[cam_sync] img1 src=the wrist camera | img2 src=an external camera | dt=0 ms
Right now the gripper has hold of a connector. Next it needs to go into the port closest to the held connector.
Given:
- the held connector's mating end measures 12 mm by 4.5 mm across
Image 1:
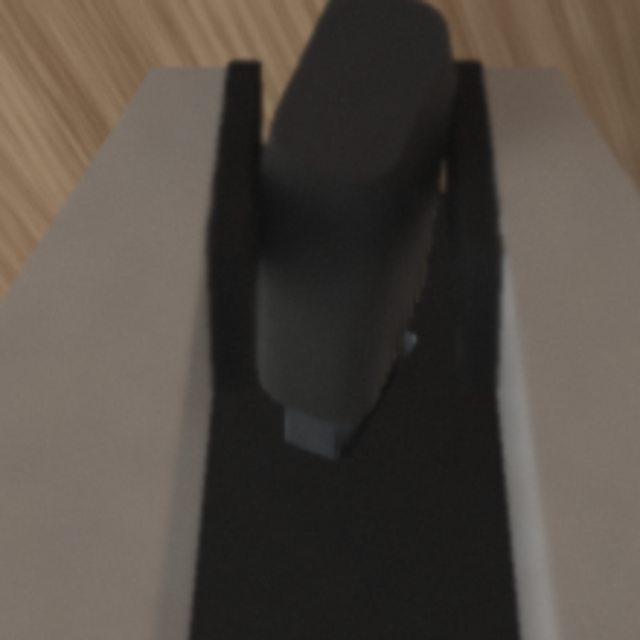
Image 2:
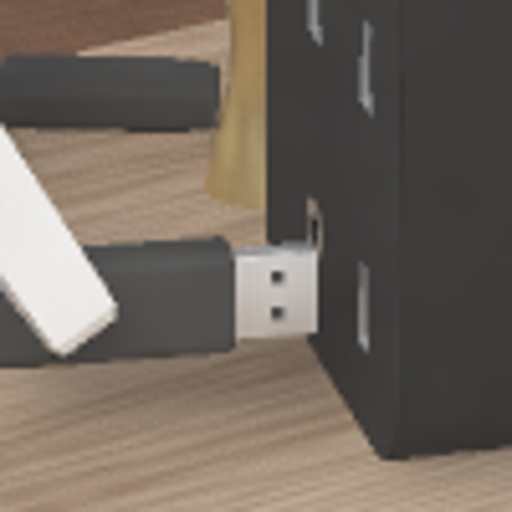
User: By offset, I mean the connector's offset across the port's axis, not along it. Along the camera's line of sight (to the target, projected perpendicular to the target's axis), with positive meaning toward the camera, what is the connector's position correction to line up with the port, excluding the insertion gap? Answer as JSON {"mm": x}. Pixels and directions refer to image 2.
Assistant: {"mm": -1.4}

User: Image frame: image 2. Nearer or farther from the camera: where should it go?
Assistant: farther

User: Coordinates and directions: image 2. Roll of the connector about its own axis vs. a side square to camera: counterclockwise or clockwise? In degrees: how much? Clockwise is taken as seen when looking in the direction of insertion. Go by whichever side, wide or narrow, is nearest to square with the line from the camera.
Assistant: Unclear from this view: probably between 24° clockwise and 4° counterclockwise. A closer look or another angle would help.

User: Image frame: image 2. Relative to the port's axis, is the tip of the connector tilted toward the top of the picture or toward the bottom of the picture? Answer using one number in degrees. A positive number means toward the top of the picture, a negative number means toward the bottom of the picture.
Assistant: -2

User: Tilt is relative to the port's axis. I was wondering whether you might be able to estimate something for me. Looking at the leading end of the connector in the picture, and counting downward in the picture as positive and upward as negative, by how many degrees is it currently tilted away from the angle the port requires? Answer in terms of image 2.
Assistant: +2°

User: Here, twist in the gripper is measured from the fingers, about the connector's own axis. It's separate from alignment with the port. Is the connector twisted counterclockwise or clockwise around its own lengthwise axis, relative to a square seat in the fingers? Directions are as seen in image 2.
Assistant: Clockwise

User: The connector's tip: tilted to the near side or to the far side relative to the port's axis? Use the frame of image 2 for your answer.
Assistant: Near side

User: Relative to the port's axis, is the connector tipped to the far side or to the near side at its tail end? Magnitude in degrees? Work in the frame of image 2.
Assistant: 3° to the far side

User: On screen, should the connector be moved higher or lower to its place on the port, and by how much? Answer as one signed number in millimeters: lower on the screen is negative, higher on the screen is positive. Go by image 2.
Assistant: -3.2 mm

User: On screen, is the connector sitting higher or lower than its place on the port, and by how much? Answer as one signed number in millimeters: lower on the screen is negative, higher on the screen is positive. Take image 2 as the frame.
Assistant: +3.2 mm

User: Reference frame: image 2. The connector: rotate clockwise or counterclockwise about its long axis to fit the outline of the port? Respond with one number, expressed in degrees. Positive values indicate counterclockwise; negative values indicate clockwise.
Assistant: -7
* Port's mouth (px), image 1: [358, 384]
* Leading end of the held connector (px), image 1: [338, 385]
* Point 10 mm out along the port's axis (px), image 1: [357, 333]
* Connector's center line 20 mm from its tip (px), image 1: [346, 280]
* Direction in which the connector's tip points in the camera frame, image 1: [-0.04, 0.51, 0.86]
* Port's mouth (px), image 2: [364, 306]
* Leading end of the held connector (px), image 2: [315, 287]
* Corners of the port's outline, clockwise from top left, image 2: [360, 258], [369, 272], [368, 354], [359, 339]
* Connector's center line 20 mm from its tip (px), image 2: [173, 298]
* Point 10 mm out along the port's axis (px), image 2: [294, 313]
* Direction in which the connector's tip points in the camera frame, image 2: [0.99, -0.09, 0.14]
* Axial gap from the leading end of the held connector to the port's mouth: 7.0 mm
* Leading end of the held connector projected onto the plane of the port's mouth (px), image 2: [364, 282]
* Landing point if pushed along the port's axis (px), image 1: [339, 419]
